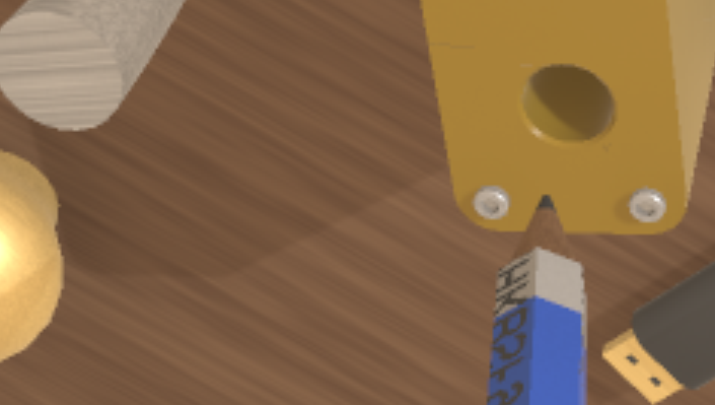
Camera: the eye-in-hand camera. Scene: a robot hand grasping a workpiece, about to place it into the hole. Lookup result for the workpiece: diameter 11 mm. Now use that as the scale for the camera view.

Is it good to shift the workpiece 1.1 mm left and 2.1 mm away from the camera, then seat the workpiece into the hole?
Not yet. Tilt the workpiece's tail end 9° left and 5° away from the camera, pivoting on its leading end. Then make that move, and guide it straight in.
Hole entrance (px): (566, 106)
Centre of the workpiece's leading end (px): (546, 198)
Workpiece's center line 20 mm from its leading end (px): (541, 302)
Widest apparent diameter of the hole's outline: 92 px
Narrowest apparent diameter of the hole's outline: 75 px
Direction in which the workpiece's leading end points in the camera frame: [0.00, -0.41, 0.91]
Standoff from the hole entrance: 22.5 mm
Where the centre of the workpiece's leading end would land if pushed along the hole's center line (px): (578, 96)
